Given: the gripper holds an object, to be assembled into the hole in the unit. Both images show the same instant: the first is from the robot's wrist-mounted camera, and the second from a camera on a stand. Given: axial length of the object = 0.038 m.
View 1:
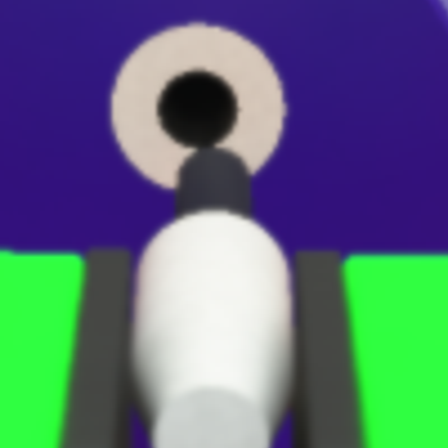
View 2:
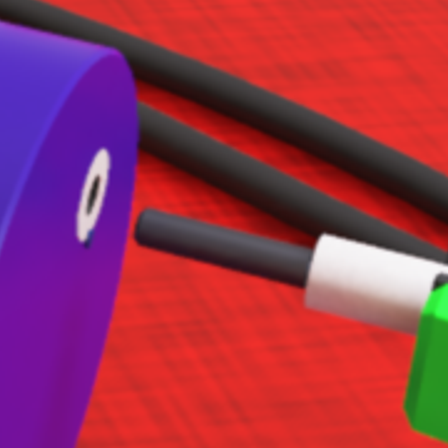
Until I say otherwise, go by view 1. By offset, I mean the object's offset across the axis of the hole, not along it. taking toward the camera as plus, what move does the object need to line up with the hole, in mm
+2.6 mm
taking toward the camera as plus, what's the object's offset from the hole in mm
-2.6 mm
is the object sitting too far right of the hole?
yes
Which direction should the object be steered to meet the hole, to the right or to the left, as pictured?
It should be steered to the left.
